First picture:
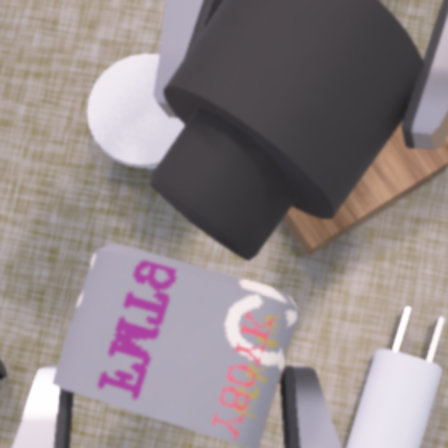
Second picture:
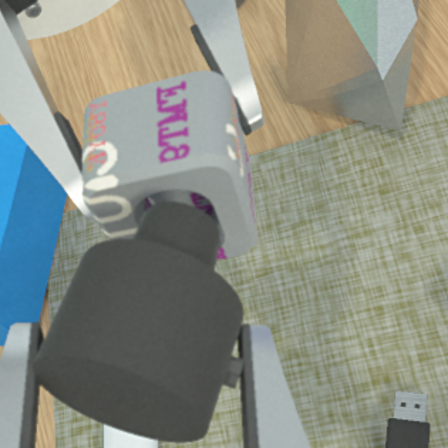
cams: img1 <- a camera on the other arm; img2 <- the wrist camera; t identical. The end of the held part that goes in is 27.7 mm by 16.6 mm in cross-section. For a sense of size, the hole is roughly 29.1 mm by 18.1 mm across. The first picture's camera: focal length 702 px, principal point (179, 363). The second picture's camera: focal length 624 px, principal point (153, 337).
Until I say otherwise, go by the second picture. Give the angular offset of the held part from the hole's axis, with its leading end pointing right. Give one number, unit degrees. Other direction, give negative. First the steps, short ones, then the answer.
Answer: Leading end at (181, 241)
30 mm back along its center line: (133, 365)
If it were straight, that would be at (187, 374)
The difference has a component of 53.6 px left
At about 5.22 px/mm, that's 53.6 / 5.22 = 10.3 mm
Its tail end leans asin(10.3 / 30) = 20° that way, so its leading end points right
=> 20
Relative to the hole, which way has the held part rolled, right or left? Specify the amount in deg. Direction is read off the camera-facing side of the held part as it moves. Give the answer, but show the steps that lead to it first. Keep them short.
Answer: Across its leading end, its midline runs from (145, 231) to (217, 252)
Matched to the hole, that would run from (147, 238) to (216, 245)
So it's rolled about 18° right
=> 18° right
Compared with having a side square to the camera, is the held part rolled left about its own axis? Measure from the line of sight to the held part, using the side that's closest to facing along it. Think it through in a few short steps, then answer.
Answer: Across its leading end, its midline runs from (145, 231) to (217, 252)
Square to the camera, that would run from (146, 228) to (216, 255)
So it's rolled about 8° left
=> Yes
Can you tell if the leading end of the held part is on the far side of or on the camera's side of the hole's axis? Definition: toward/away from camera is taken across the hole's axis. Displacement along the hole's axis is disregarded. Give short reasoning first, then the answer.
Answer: The second picture: leading end at (181, 241), hole at (180, 228)
The first picture: leading end at (201, 224), hole at (200, 289)
Let g be the gap along the axis, d the offset away from the second picture's camera, and s the offset to the right in the second picture
s ≈ 0.0 mm
In the second picture it looks 2.8 mm out along the axis: 0.83 g + 0.56 d = 2.8
In the first picture it looks 10.6 mm out along the axis: 0.99 g - 0.16 d - 0.06 s = 10.6
Solving: g = 9.3 mm, d = -8.8 mm
=> Camera's side
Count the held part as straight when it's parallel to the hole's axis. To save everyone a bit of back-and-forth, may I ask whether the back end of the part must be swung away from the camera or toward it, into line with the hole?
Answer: Away
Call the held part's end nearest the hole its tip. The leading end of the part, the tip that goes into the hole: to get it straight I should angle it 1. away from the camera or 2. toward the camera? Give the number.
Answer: 2
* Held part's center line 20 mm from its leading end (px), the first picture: (271, 124)
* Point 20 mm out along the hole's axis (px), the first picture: (233, 185)
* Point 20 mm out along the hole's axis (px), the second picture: (184, 305)
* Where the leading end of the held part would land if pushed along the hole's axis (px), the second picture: (179, 205)
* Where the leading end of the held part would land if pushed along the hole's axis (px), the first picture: (185, 276)
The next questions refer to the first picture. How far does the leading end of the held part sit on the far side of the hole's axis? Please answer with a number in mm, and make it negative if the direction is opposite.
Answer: -8.1
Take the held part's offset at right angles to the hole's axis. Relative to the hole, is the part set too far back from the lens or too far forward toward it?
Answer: Too far forward toward the lens, 8.1 mm.
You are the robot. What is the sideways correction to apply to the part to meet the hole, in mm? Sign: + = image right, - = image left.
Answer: +3.3 mm
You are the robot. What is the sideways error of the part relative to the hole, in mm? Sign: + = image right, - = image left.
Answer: -3.3 mm
